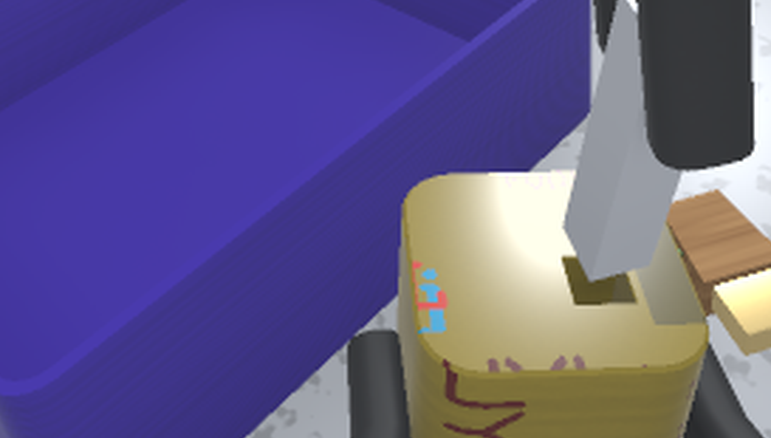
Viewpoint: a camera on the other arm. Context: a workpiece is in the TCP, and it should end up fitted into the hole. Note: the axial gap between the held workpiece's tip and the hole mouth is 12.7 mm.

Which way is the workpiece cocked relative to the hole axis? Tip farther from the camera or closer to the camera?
farther
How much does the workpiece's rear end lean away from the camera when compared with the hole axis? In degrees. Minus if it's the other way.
-10
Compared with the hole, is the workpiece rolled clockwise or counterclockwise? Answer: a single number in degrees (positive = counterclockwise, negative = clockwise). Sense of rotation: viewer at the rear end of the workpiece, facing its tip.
14
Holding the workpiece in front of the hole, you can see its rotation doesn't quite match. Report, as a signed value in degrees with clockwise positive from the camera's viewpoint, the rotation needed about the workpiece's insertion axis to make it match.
+14 degrees
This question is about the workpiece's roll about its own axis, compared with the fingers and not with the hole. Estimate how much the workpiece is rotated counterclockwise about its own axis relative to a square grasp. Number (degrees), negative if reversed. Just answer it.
14
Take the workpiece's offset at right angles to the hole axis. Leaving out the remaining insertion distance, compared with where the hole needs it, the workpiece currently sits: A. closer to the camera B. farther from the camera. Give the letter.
A
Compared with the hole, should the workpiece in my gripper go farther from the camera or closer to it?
It should go farther from the camera.
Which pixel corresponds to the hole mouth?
[598, 279]
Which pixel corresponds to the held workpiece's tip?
[605, 246]
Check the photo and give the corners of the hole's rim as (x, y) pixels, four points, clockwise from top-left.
[562, 257], [620, 255], [636, 302], [575, 304]
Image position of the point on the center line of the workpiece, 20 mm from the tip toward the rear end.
[638, 134]
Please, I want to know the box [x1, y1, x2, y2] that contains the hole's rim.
[562, 255, 636, 304]
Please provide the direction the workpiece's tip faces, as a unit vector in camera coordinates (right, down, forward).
[-0.02, 0.76, 0.65]
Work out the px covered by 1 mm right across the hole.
8.2
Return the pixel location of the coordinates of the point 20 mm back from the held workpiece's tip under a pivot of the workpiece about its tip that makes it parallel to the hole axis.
[630, 109]
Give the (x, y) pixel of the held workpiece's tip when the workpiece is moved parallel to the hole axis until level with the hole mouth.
[591, 321]
